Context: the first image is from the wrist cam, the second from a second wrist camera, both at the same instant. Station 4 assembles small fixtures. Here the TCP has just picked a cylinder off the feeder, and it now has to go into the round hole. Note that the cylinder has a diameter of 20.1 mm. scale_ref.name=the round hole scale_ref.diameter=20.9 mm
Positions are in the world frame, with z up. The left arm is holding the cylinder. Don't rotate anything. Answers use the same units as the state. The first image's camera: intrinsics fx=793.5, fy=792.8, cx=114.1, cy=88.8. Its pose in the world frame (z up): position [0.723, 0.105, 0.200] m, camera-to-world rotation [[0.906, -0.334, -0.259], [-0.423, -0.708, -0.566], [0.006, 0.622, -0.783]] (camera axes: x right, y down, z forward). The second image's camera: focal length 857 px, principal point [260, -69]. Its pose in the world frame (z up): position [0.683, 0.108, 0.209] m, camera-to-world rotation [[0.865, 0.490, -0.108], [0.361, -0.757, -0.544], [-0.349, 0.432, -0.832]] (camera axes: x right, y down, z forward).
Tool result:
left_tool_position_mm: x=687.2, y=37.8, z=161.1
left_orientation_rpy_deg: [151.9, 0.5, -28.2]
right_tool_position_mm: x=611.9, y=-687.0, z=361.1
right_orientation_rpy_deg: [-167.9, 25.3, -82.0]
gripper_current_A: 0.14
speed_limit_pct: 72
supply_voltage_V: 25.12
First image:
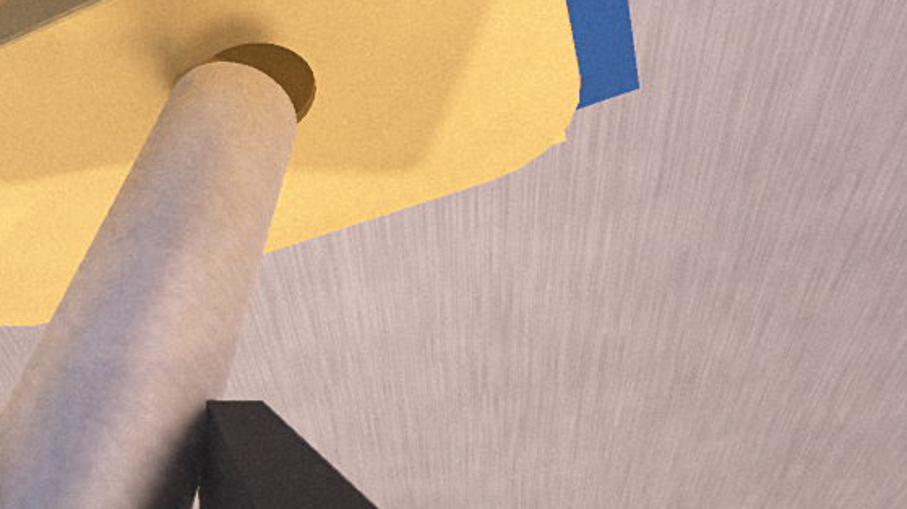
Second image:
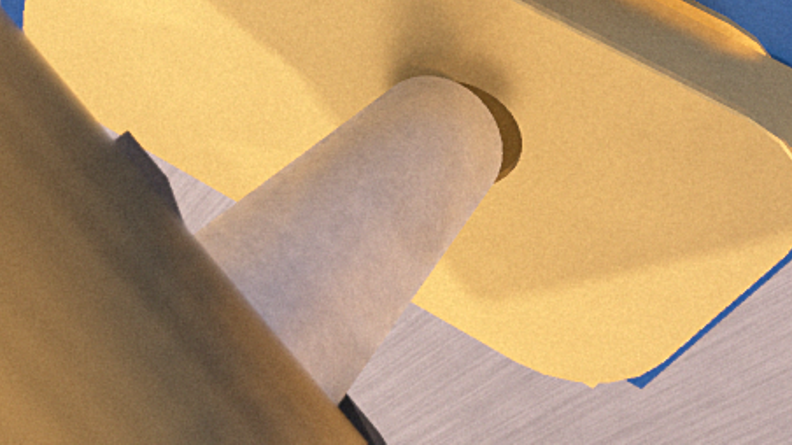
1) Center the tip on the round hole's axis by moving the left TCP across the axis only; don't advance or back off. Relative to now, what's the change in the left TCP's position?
x=3.3, y=-2.6, z=0.0
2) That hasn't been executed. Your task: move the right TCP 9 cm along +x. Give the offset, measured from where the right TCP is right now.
x=90.0, y=0.0, z=0.0
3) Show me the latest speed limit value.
72%
